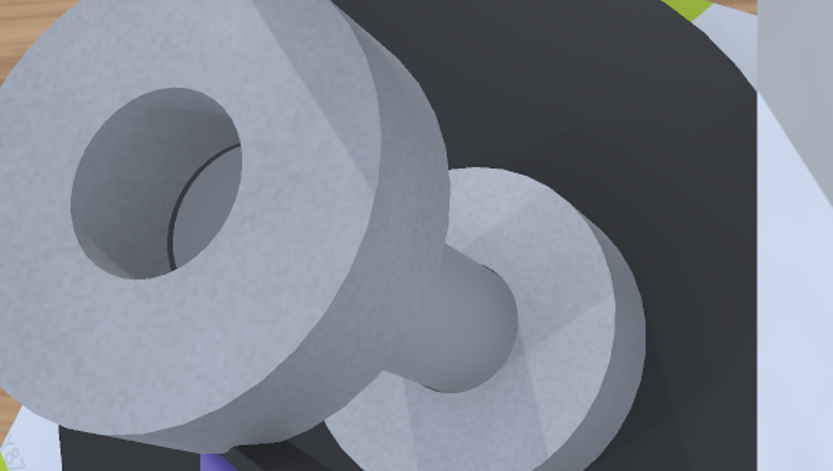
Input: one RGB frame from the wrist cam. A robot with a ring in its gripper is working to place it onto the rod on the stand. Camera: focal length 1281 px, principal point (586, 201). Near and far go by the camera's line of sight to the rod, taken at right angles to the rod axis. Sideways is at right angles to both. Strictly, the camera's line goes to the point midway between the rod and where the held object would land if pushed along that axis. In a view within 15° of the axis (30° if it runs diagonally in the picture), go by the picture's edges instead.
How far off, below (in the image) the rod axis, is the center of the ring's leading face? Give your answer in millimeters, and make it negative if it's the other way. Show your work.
Leading end at (244, 225), rod at (247, 225)
Gap along the axis ≈ 0.3 mm
Pushed straight on, it lands at (245, 226)
Its miss has a component of 1.6 px toward the bottom of the picture
Scale that way ≈ 10.1 px/mm
Offset = 1.6 / 10.1 = 0.2 mm
=> 0.2
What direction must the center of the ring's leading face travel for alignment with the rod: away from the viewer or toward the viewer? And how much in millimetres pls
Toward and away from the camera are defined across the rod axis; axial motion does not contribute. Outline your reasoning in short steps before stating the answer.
Leading end at (244, 225), rod at (247, 225)
Gap along the axis ≈ 0.3 mm
Pushed straight on, it lands at (245, 226)
Its miss has a component of 1.4 px away from the viewer
Scale that way ≈ 8.13 px/mm
Offset = 1.4 / 8.13 = 0.2 mm
=> Toward, 0.2 mm
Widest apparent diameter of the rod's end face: 178 px
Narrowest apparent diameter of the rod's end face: 142 px
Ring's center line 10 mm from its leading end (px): (183, 195)
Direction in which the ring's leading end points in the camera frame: [0.32, 0.29, 0.90]
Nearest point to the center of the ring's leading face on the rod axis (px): (246, 224)
